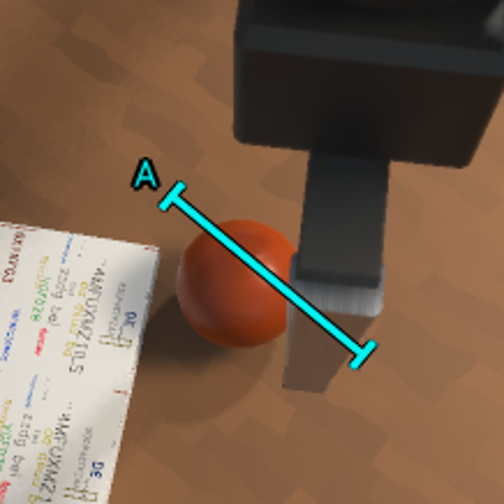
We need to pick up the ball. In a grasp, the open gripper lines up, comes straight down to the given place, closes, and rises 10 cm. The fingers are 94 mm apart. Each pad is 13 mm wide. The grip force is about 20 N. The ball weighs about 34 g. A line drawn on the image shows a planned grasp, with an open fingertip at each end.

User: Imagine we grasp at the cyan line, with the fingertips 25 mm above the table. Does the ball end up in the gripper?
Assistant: Yes
